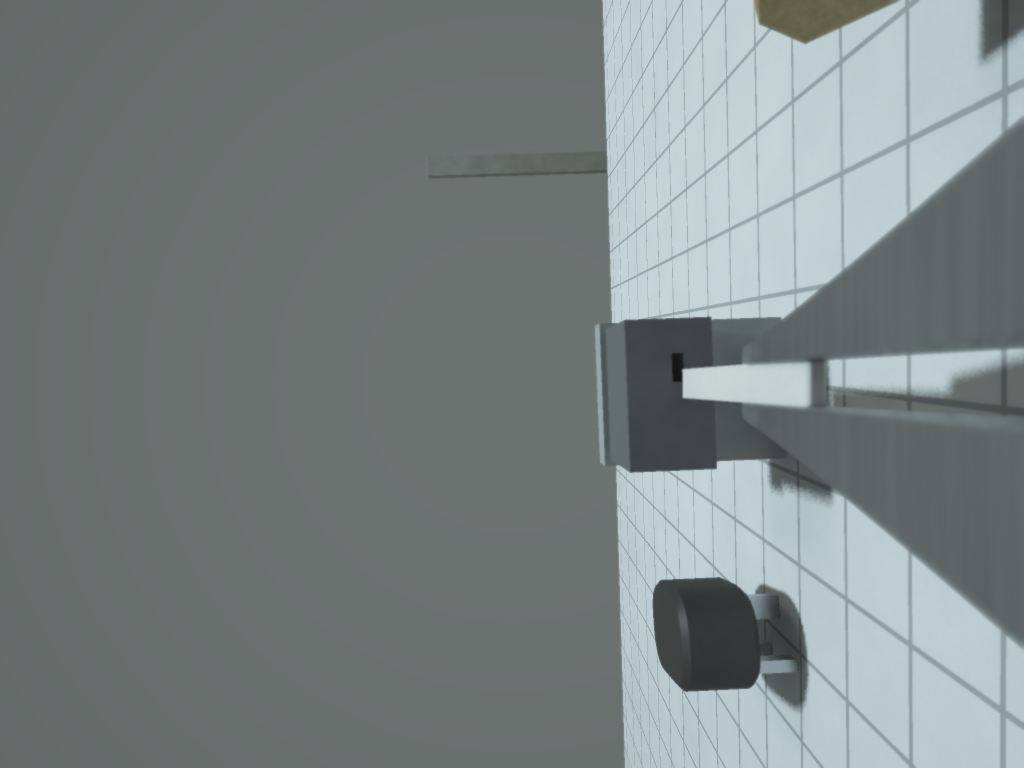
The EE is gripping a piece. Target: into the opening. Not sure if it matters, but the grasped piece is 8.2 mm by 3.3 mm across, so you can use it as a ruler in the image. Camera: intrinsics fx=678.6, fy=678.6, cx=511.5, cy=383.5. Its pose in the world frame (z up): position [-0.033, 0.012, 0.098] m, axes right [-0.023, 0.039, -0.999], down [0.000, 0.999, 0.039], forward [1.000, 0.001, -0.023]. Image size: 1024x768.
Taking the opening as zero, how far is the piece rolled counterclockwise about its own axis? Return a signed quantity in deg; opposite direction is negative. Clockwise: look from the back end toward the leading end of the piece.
-2
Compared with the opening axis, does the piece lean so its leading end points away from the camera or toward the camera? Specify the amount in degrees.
0°
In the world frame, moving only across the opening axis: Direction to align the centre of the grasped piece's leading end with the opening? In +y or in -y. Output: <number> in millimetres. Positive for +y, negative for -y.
-4.8
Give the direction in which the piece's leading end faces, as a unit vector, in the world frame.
[1.00, 0.00, 0.00]
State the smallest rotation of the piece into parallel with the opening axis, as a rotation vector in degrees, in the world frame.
[0, 0, 0]
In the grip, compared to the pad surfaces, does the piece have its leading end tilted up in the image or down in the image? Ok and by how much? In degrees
0°
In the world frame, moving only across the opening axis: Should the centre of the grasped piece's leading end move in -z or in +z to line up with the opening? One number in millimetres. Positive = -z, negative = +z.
-2.4
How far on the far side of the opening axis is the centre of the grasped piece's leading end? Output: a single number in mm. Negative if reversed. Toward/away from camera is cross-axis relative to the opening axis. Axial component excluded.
+2.4
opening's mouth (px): [678, 367]
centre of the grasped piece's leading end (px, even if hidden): [688, 383]
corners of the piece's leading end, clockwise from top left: [683, 370], [692, 370], [693, 397], [683, 397]
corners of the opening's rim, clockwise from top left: [671, 353], [683, 352], [684, 381], [672, 382]
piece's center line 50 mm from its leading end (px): [753, 383]
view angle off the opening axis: 15°
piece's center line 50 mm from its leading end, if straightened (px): [753, 383]
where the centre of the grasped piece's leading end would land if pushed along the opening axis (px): [686, 383]
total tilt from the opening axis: 0°
